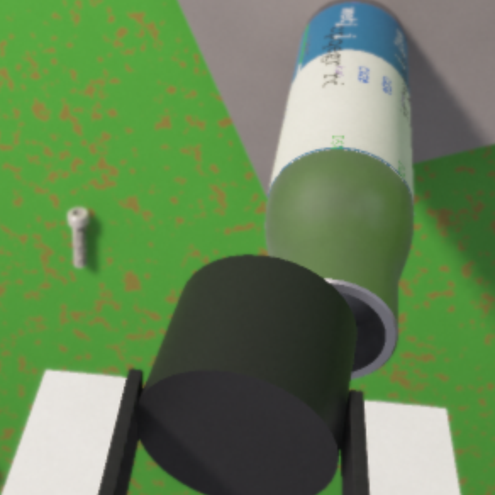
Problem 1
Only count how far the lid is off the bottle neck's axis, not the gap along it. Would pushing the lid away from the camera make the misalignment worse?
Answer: No
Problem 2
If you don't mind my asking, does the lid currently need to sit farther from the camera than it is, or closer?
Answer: farther
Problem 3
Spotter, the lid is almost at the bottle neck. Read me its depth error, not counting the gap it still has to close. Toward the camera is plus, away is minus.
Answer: +8 mm
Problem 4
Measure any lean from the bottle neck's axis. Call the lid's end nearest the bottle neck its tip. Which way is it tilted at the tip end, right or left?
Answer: right
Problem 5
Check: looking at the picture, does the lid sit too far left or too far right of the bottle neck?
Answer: Too far left
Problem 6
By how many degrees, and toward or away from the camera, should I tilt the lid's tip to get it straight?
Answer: 3.4 degrees, away from the camera.
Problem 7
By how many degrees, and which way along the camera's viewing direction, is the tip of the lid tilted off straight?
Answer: 3.4° toward the camera
